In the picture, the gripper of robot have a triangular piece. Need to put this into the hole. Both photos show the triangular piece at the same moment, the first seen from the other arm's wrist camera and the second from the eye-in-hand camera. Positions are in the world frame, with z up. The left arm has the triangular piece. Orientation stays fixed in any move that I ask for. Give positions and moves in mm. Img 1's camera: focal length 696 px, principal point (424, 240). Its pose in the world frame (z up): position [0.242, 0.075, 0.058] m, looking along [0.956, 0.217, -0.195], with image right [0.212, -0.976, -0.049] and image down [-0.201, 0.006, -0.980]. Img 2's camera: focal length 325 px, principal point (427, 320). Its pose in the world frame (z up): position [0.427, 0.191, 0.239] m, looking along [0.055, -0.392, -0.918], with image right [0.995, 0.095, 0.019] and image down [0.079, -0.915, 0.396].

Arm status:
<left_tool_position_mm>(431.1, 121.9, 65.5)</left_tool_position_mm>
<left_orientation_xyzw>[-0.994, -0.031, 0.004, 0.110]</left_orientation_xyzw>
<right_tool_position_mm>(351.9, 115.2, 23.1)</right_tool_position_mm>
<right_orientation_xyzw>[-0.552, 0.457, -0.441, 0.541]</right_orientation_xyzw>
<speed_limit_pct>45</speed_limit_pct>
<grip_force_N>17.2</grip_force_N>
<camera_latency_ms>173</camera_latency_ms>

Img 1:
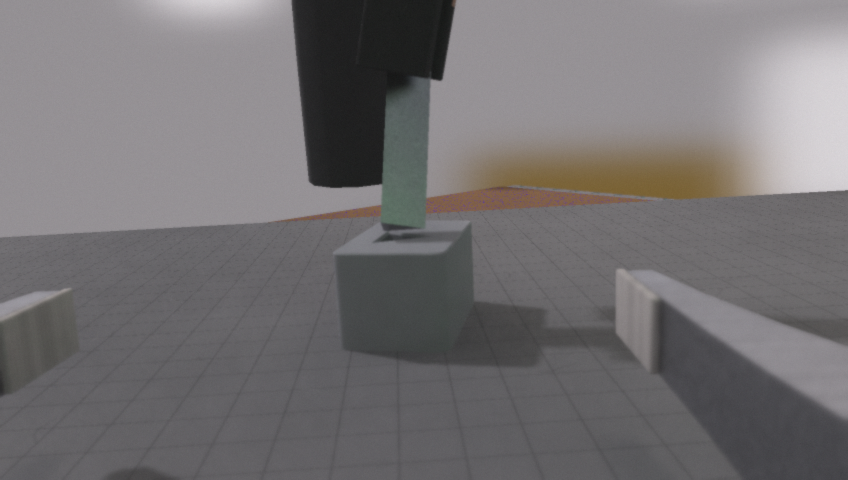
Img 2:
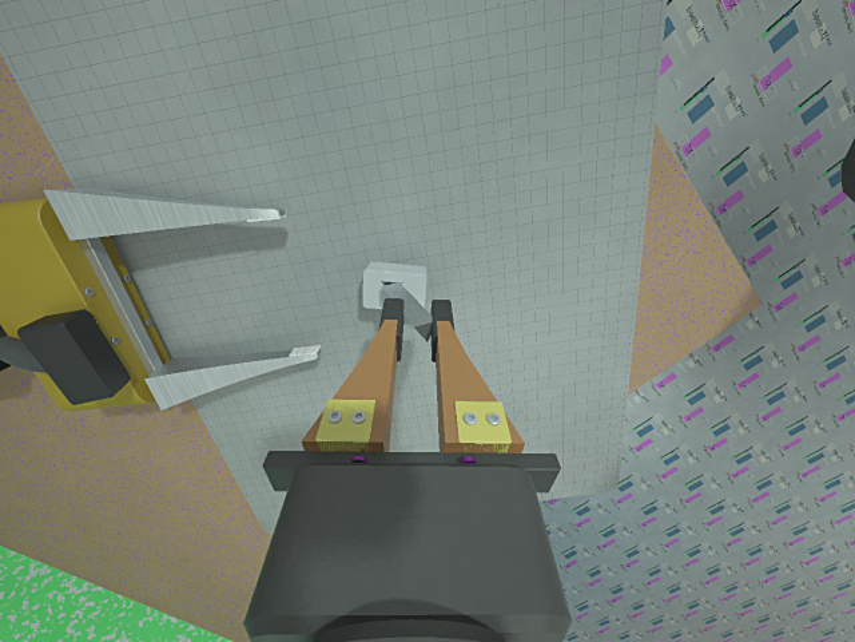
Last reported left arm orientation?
[-0.994, -0.031, 0.004, 0.110]

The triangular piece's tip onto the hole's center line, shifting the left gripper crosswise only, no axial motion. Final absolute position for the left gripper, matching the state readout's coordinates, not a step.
(431.4, 121.8, 65.5)
